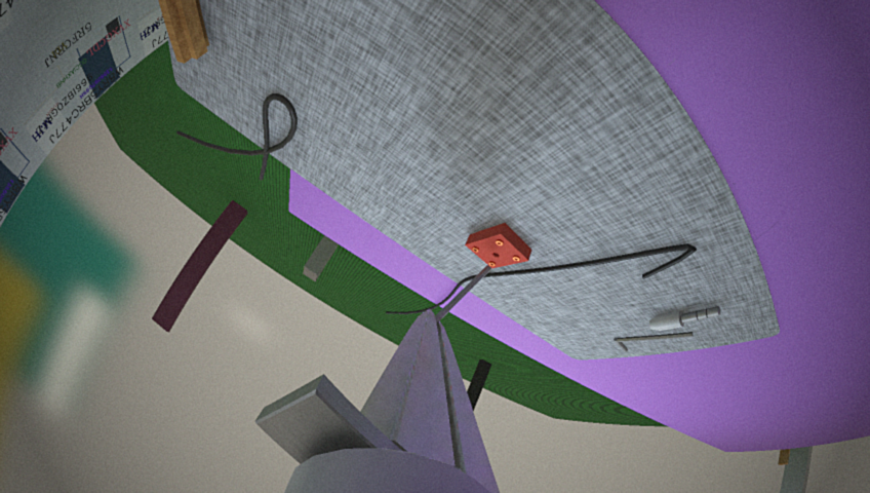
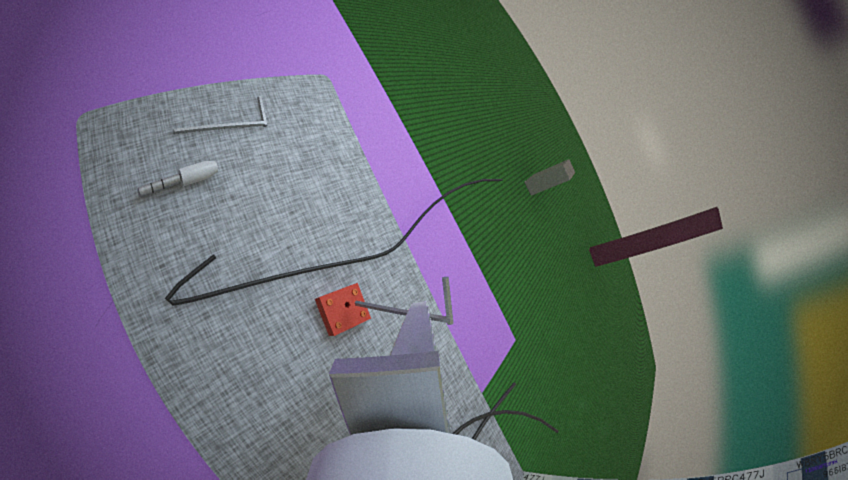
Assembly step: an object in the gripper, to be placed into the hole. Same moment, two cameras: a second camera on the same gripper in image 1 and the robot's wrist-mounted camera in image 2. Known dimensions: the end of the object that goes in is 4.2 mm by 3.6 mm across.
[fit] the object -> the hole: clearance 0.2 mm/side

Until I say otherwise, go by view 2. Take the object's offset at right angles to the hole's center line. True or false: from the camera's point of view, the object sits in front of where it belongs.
False
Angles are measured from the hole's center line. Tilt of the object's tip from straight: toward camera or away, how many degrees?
Toward, 12.3°
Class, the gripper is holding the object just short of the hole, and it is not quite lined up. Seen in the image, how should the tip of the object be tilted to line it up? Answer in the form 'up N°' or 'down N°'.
down 16.8°
